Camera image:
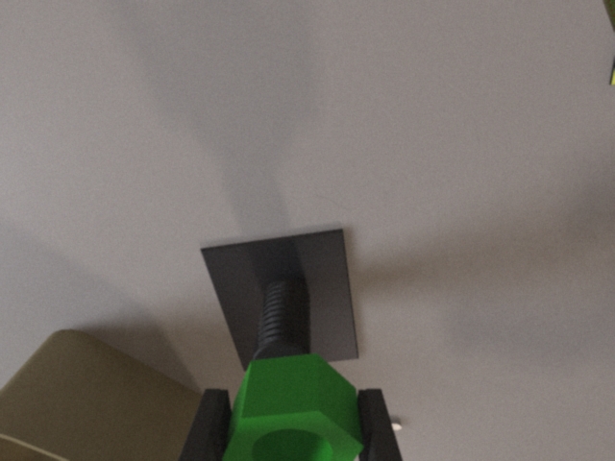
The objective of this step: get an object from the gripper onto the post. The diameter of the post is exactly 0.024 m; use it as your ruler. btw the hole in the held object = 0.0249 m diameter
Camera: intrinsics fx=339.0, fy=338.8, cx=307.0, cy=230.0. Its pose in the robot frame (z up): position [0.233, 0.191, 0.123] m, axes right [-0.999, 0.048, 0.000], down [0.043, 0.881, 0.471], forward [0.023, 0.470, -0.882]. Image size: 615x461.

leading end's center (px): [294, 393]
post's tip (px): [281, 364]
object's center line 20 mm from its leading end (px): [291, 452]
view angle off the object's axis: 54°
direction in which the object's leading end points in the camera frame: [0.00, -0.47, 0.88]
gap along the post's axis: 14 mm
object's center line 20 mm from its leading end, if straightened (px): [291, 452]
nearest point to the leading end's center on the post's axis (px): [278, 396]
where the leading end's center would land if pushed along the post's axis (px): [295, 361]
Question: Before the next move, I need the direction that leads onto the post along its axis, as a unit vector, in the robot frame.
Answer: [0.00, 0.00, -1.00]
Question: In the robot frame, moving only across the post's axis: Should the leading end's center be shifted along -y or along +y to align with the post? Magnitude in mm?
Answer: +y, 1 mm
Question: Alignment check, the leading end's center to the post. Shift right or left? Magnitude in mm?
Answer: left, 5 mm
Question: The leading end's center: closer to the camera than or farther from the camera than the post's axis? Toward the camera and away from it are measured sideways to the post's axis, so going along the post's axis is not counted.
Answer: closer
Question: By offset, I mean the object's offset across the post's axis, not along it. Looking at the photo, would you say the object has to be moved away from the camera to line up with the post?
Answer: Yes
